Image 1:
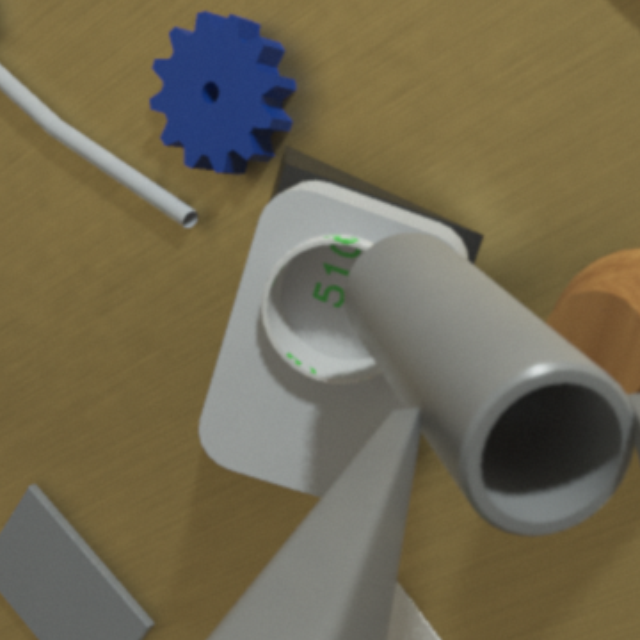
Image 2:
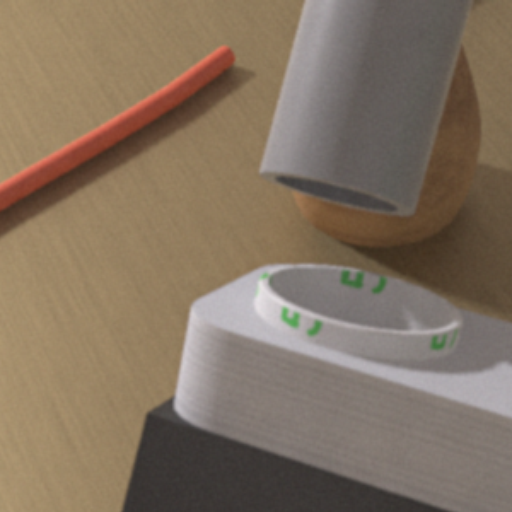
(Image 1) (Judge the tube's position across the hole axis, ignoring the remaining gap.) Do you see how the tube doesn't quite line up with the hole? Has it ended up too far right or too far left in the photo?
It's ended up too far right.
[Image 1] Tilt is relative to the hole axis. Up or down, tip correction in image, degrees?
Down 5°
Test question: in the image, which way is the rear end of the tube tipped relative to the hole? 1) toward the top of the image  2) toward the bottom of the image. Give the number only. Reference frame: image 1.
2
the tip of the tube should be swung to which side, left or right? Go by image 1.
right
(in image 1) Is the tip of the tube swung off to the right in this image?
No.
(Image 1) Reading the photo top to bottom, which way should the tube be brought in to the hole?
Toward the bottom
